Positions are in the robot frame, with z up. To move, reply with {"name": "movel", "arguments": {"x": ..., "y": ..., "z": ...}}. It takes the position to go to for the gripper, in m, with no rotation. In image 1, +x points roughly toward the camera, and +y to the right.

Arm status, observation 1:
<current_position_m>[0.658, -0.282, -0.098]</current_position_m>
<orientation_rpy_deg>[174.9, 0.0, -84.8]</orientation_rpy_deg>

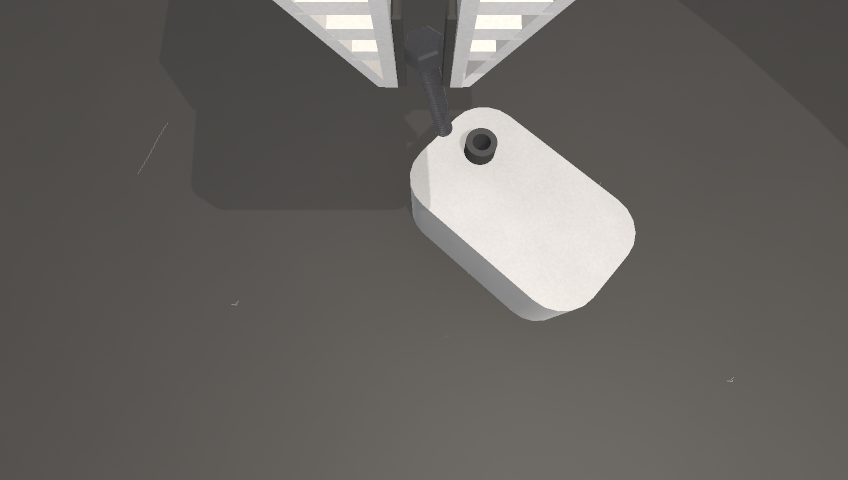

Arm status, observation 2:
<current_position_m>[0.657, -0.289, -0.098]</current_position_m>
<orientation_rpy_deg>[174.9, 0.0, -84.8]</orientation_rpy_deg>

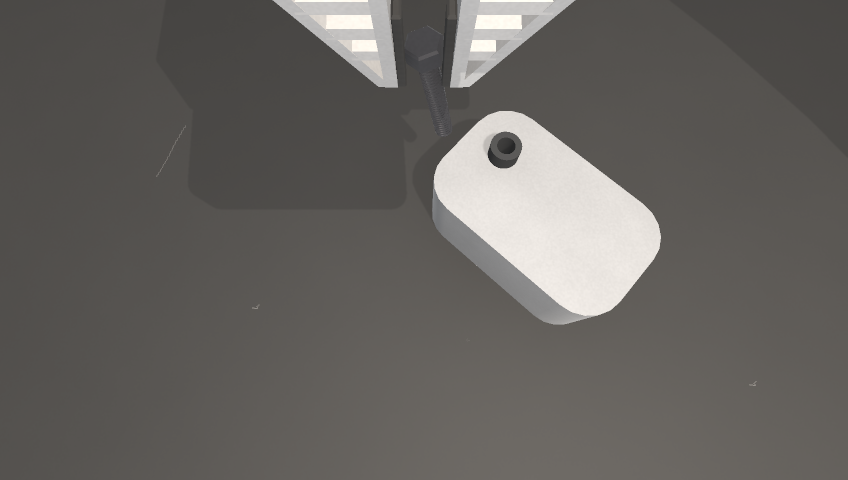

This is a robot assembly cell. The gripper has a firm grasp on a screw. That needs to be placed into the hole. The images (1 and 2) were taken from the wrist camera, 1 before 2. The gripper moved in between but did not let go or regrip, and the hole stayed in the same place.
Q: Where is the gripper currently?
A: [0.657, -0.289, -0.098]
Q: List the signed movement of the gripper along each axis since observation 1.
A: [-0.001, -0.007, 0.000]
